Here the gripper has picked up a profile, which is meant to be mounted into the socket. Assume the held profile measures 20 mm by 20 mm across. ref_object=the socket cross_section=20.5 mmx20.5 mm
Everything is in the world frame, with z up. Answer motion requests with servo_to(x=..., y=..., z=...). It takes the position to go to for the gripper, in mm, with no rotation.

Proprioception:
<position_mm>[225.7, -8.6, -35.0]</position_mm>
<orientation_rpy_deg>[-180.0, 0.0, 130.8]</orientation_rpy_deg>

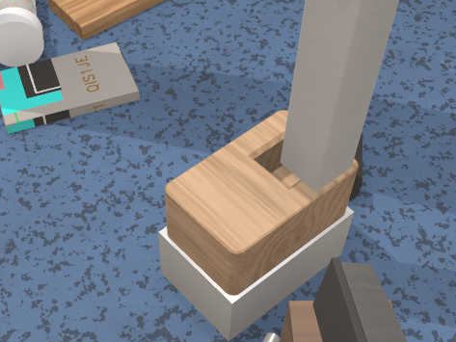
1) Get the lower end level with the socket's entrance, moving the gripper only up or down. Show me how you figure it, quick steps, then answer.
Now at [225.7, -8.6, -35.0]
Move by [0.0, 0.0, -10.9]
x: 225.7 + 0.0 = 225.7
y: -8.6 + 0.0 = -8.6
z: -35.0 - 10.9 = -45.9
=> servo_to(x=225.7, y=-8.6, z=-45.9)
